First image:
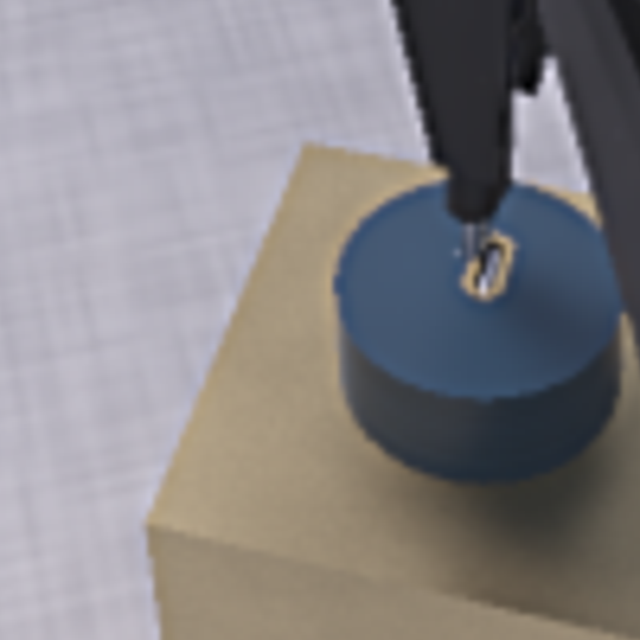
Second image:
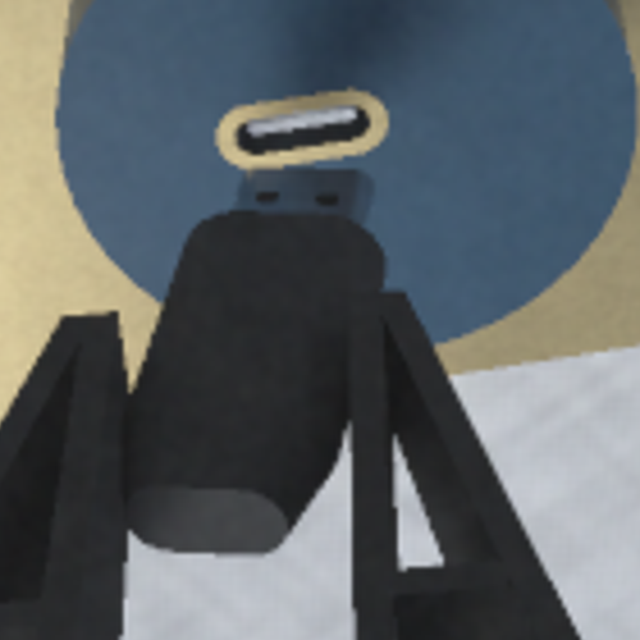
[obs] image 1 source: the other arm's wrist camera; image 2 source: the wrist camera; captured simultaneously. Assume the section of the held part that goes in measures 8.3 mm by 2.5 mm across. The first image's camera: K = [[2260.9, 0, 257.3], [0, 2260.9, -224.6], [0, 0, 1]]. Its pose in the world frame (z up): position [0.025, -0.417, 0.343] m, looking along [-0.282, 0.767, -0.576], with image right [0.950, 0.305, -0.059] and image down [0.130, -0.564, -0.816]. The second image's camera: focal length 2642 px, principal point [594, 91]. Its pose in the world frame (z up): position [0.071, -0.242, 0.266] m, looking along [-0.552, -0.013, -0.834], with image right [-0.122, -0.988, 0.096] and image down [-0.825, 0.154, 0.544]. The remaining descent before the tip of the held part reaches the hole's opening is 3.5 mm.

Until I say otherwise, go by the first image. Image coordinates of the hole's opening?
[489, 265]
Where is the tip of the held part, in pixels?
[476, 244]
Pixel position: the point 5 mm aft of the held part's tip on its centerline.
[477, 211]
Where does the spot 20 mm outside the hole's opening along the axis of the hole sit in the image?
[489, 150]
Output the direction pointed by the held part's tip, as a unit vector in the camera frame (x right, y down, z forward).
[0.01, 0.91, 0.41]
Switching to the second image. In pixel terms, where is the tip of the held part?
[309, 181]
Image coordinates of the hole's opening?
[302, 129]
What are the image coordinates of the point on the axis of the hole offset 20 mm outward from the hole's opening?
[303, 329]
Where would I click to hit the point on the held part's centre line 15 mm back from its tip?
[260, 341]
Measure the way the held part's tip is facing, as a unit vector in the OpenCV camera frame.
[0.10, -0.58, 0.81]
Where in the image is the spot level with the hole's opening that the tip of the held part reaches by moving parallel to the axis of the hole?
[308, 149]
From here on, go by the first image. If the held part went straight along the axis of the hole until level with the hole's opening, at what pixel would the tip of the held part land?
[476, 264]
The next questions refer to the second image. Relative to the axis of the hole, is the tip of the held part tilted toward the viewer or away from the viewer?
Toward
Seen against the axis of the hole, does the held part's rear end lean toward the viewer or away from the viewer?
Away
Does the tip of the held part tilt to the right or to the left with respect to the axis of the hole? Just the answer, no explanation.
Right
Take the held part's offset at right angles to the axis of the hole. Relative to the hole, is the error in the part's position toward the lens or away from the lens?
Away from the lens
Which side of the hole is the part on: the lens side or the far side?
the far side
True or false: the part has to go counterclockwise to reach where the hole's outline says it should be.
True.
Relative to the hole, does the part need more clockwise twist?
No.
